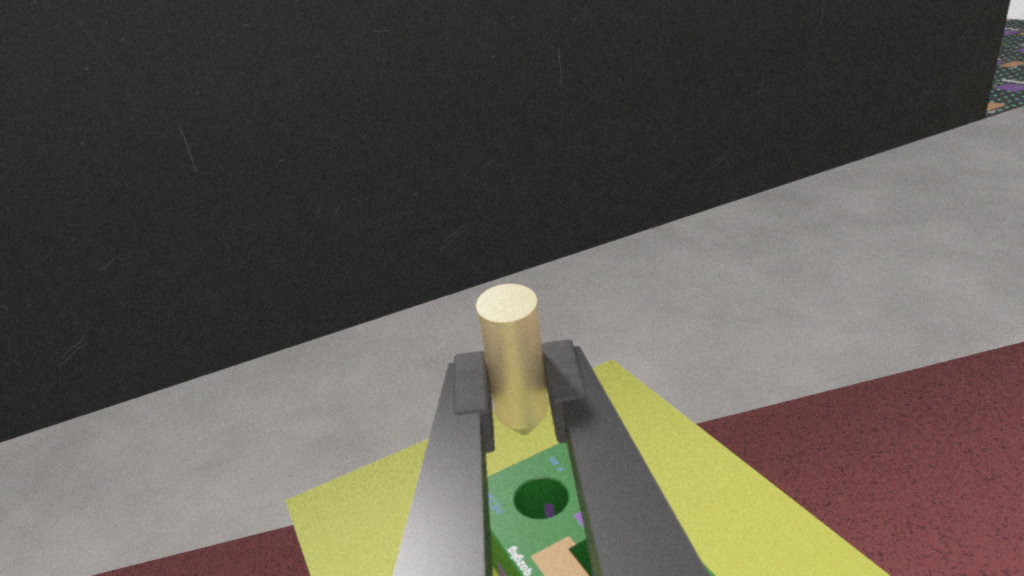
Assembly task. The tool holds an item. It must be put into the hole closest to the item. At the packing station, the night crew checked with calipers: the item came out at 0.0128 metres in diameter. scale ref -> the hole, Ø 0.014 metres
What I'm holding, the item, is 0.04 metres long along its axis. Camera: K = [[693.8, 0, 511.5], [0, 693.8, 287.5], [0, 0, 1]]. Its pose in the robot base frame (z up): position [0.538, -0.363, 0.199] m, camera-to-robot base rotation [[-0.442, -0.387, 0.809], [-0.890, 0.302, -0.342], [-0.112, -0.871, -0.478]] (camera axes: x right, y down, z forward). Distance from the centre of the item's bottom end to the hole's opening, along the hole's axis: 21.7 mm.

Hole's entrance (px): (541, 497)
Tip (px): (524, 430)
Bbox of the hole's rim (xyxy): [514, 477, 568, 518]
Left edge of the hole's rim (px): (514, 500)
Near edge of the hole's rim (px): (544, 517)
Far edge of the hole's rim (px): (538, 477)
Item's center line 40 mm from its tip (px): (506, 302)
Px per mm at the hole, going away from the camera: 2.9
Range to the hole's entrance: 18.7 cm
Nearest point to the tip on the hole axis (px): (533, 432)
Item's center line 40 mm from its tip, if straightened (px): (505, 288)
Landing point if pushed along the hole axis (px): (533, 495)
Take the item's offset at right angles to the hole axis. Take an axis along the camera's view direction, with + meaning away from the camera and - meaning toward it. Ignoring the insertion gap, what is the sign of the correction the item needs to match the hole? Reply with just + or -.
-
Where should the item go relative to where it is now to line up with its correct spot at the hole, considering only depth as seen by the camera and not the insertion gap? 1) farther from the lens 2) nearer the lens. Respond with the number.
2
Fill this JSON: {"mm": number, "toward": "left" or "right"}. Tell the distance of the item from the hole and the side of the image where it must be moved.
{"mm": 2.0, "toward": "right"}
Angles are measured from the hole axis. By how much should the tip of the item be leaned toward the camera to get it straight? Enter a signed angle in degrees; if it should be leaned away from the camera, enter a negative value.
8°
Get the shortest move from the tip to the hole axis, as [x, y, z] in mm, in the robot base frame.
[-1.8, -1.4, 0.0]
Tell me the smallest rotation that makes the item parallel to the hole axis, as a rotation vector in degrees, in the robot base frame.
[3, 8, 0]
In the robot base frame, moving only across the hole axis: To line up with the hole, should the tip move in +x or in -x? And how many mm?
-x, 1.8 mm
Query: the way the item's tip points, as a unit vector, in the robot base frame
[0.13, -0.06, -0.99]
